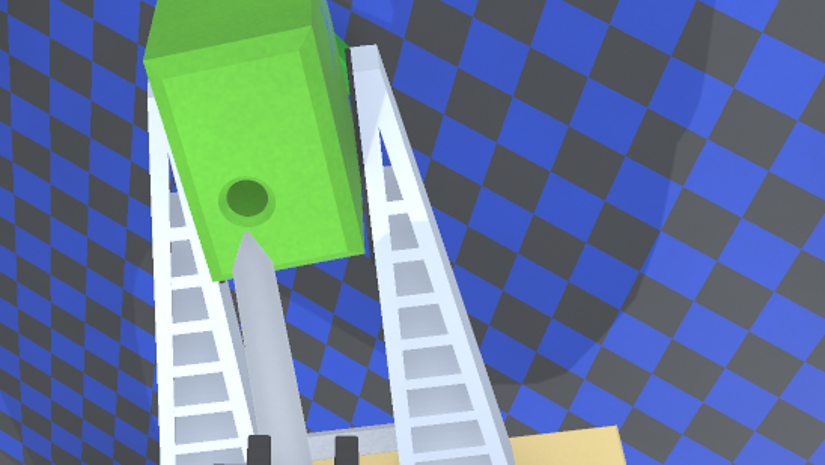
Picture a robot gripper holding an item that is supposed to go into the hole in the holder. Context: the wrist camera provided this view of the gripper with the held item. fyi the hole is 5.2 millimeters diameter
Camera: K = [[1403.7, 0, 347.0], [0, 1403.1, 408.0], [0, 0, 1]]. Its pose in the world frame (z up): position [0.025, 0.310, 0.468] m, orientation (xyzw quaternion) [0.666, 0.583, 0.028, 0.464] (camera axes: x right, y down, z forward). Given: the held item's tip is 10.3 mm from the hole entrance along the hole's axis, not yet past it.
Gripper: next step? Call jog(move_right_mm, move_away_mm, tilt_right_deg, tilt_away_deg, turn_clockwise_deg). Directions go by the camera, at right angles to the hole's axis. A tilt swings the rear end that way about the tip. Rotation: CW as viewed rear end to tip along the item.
jog(-0.3, 1.5, -8, -4, 0)
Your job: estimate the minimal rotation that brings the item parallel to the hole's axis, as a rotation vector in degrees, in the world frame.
[6, -6, 4]
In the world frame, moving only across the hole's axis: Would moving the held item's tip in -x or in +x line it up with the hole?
+x
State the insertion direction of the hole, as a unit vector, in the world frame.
[0.00, -0.55, -0.84]
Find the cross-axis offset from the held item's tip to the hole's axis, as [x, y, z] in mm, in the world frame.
[1.2, -0.7, 0.5]
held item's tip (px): (246, 233)
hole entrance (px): (247, 202)
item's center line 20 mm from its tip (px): (265, 339)
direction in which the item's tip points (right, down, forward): [-0.15, -0.66, 0.74]
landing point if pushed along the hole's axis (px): (249, 191)
